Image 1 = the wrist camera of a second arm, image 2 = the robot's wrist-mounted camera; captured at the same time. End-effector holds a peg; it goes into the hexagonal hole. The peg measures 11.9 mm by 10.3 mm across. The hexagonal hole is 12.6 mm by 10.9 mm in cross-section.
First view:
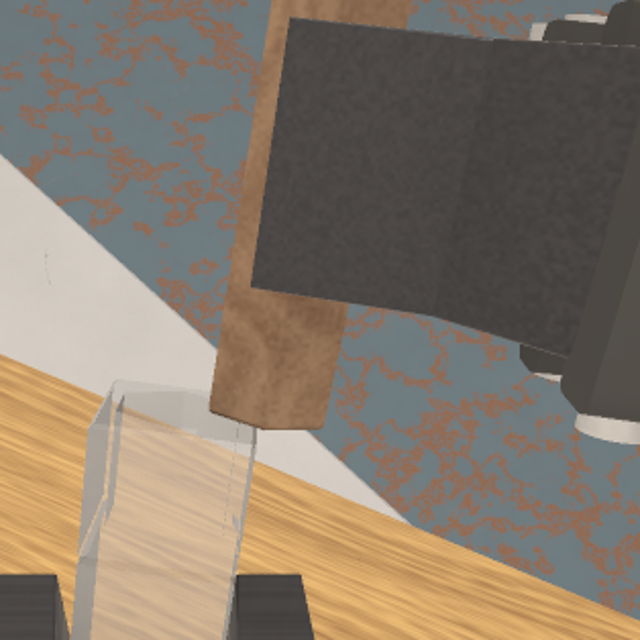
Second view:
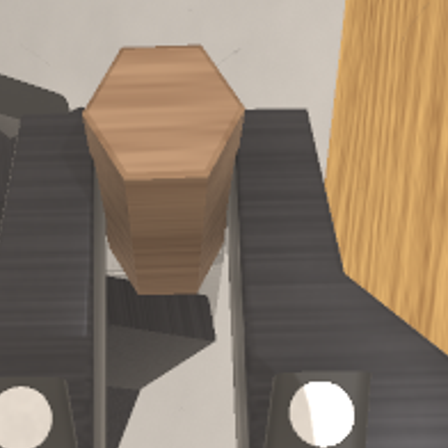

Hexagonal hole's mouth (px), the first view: (179, 409)
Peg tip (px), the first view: (265, 413)
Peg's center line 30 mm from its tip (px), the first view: (333, 41)
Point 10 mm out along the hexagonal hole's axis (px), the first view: (193, 296)
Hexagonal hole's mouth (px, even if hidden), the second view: (147, 177)
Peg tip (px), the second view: (166, 246)
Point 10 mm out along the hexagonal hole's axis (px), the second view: (145, 144)
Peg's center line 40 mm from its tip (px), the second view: (163, 109)
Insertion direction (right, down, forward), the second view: [0.02, 0.36, 0.93]
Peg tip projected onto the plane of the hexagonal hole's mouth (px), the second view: (166, 247)
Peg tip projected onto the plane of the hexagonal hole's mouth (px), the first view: (265, 415)
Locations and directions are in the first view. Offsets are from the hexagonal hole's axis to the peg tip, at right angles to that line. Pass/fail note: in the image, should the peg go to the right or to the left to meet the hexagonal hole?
To the left
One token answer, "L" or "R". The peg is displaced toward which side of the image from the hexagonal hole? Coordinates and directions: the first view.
R
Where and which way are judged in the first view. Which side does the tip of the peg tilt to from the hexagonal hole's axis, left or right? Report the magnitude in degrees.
Left, 1 degree
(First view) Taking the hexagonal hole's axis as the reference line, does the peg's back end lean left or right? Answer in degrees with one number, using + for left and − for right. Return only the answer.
-1
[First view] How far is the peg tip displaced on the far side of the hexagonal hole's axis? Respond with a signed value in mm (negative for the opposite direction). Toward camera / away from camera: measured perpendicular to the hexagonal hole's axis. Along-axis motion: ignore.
1.5
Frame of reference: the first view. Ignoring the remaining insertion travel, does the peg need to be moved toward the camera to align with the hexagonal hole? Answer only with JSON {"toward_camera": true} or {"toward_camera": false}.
{"toward_camera": true}
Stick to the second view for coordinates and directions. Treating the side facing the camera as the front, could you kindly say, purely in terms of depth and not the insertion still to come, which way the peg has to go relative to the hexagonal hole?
Toward the back
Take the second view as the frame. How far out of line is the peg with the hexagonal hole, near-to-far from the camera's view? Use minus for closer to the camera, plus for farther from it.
-7.7 mm
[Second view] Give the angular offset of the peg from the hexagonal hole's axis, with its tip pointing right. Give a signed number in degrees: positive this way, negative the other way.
0
